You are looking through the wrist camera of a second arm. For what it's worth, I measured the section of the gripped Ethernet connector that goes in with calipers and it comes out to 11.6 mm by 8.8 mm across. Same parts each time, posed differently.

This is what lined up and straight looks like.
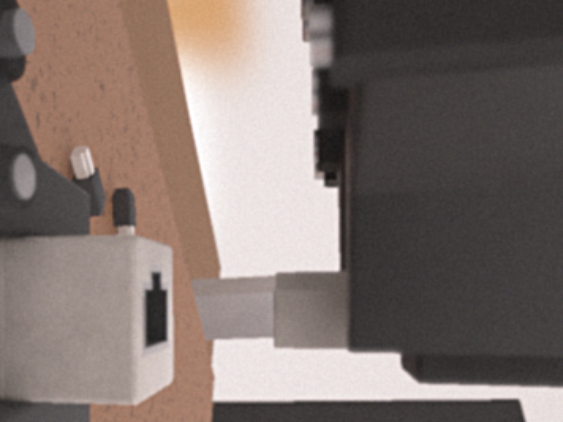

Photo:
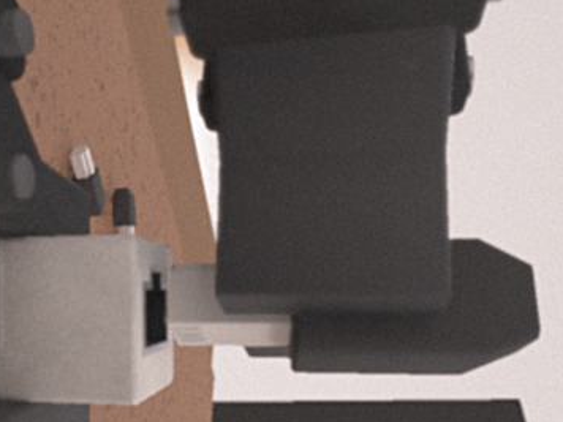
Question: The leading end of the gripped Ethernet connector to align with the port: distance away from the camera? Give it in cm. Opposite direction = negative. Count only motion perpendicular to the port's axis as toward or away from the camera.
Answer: -0.20

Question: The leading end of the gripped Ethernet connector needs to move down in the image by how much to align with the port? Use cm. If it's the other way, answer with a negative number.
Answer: 0.09
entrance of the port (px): (156, 317)
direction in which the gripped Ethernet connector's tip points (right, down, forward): [-0.99, 0.00, 0.16]
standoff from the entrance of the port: 0.17 cm
